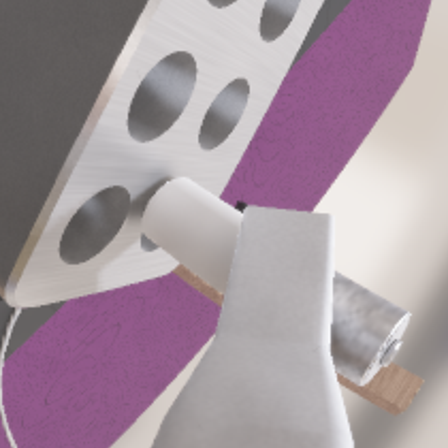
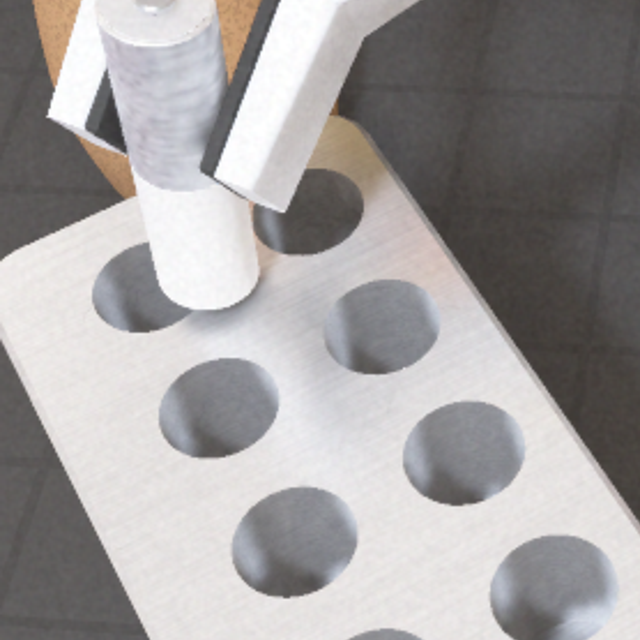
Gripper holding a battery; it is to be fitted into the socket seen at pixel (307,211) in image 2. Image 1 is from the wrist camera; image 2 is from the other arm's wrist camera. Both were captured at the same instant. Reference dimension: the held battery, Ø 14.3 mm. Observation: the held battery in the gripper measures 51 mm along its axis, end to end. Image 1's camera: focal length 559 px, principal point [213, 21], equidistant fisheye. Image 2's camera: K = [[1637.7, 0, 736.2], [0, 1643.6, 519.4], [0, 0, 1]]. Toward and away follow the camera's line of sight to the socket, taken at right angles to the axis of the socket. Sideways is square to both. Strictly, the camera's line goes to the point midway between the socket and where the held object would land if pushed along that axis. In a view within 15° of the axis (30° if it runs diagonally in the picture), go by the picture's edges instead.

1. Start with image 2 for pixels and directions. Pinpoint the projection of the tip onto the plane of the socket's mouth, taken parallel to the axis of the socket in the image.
[213, 283]
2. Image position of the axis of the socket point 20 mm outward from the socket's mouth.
[272, 118]
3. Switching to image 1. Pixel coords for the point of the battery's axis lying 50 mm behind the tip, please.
[387, 351]
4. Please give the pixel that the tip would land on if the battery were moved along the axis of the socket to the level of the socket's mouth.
[159, 201]
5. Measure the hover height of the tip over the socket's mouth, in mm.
2.3 mm
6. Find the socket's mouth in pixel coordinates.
[96, 226]
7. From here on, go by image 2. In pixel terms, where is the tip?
[209, 273]
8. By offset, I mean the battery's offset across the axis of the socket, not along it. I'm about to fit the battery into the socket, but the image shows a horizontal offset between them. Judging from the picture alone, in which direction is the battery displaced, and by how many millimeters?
Left, 17.0 mm.
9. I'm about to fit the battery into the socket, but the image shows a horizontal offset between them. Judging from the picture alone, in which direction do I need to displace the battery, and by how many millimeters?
Right, 17.0 mm.
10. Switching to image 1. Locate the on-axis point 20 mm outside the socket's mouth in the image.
[184, 295]
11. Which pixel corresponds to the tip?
[167, 207]
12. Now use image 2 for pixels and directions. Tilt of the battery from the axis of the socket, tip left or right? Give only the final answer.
left
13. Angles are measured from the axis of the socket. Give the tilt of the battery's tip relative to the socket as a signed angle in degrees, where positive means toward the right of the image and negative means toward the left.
-9.6°
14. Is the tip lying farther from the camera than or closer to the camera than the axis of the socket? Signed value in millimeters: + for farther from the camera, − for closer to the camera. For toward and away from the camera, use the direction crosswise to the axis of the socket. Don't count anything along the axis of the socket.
-6.8
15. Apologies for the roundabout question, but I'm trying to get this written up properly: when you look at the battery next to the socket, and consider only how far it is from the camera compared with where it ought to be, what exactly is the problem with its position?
It's too close to the camera
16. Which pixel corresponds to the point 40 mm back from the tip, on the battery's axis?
[167, 66]
